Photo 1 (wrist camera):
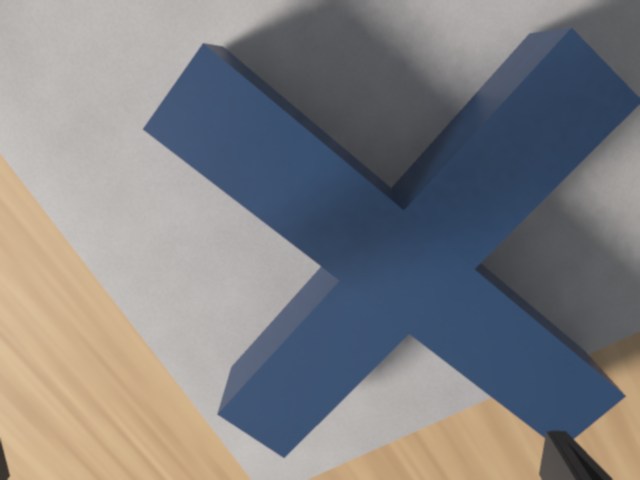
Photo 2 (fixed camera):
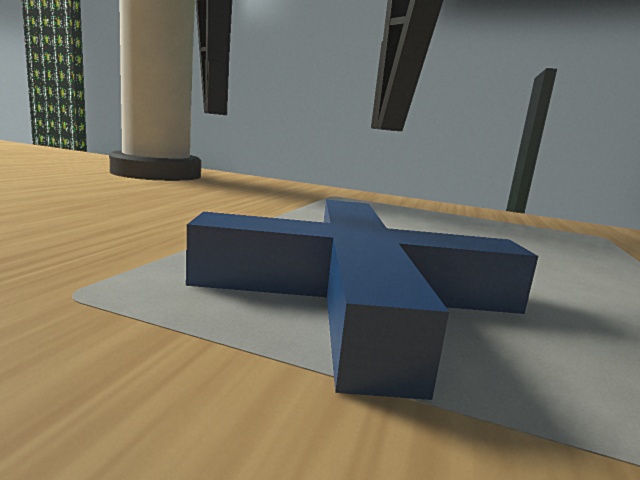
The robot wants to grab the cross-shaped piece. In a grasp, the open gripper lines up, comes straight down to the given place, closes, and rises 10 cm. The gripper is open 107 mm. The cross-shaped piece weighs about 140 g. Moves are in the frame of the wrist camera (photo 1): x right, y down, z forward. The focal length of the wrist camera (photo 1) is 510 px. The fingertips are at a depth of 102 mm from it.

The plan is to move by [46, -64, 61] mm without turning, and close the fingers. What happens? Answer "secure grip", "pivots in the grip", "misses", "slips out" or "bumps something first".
bumps something first
